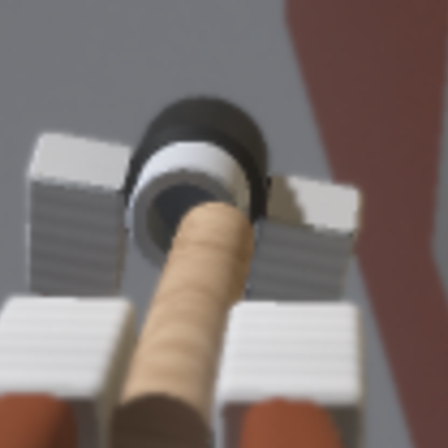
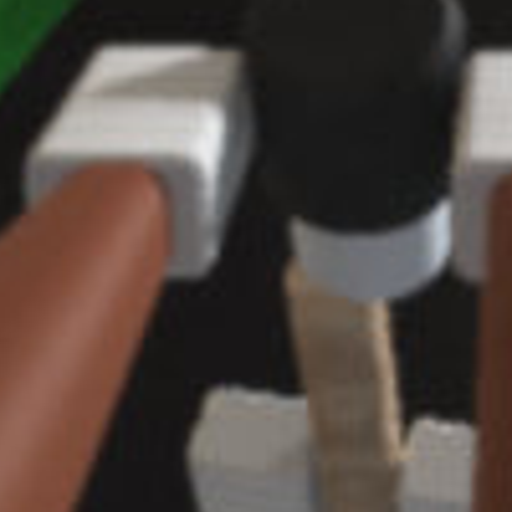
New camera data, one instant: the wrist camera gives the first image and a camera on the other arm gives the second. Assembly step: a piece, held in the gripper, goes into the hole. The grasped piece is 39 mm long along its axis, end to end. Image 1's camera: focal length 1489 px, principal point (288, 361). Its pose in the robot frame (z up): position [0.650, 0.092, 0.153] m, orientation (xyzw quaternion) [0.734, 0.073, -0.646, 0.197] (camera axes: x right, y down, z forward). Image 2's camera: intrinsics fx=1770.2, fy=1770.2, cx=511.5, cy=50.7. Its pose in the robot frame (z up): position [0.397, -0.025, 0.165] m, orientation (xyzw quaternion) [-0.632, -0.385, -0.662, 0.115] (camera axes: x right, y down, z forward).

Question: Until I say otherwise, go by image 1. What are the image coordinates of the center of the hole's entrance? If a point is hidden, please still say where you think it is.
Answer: (185, 222)
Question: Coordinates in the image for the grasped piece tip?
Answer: (216, 239)
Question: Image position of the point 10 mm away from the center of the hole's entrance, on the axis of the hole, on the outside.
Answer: (175, 255)
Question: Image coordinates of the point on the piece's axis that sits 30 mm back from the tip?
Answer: (174, 382)
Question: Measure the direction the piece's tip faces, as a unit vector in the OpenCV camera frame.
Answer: [0.06, -0.44, 0.89]
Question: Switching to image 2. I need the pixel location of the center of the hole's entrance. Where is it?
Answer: (372, 242)
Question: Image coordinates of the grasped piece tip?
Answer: (333, 276)
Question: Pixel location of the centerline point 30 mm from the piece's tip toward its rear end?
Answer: (364, 496)
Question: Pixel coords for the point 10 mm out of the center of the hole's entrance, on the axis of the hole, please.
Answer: (379, 319)
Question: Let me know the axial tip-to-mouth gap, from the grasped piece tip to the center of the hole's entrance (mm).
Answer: 5 mm
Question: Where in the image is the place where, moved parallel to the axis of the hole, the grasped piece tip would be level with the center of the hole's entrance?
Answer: (328, 235)
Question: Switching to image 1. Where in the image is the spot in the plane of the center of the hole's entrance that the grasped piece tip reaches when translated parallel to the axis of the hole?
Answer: (220, 222)
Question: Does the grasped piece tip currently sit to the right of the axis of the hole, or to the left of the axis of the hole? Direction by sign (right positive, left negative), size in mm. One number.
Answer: 3
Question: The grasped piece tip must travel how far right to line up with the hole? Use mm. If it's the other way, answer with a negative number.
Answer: -3
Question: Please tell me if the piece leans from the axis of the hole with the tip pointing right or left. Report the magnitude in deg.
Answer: Right, 1 degree
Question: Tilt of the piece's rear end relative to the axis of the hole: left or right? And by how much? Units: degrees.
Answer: Left, 1 degree
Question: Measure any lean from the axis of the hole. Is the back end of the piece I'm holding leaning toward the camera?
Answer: No.
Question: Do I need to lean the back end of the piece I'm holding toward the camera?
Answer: Yes.
